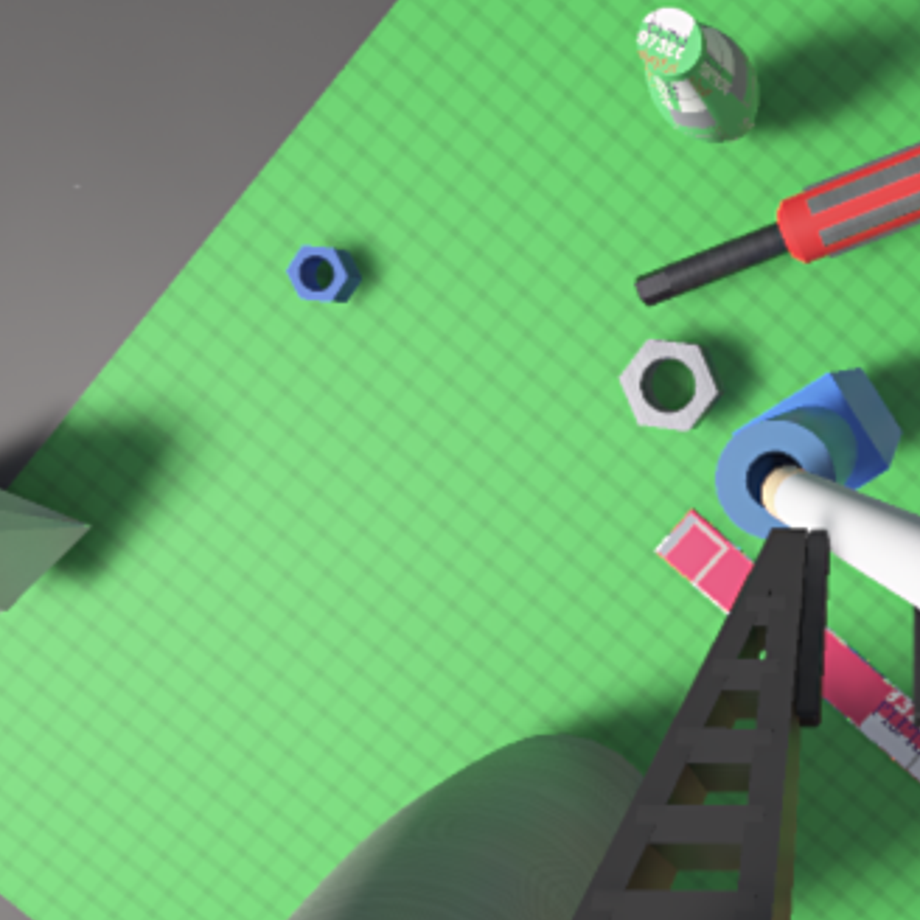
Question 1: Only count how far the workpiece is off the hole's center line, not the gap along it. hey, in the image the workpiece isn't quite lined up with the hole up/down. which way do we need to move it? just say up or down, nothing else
up
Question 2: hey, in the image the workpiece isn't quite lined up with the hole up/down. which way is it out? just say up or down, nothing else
down
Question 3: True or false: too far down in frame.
True
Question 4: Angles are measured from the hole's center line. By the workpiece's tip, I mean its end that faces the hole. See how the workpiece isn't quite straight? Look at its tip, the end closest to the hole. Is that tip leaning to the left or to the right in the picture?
Left
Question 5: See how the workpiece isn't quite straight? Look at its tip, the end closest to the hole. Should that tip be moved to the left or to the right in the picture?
Right
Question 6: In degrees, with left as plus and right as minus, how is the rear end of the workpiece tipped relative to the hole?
-21.2°
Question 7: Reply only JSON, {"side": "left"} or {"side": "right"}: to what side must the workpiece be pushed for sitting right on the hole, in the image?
{"side": "left"}
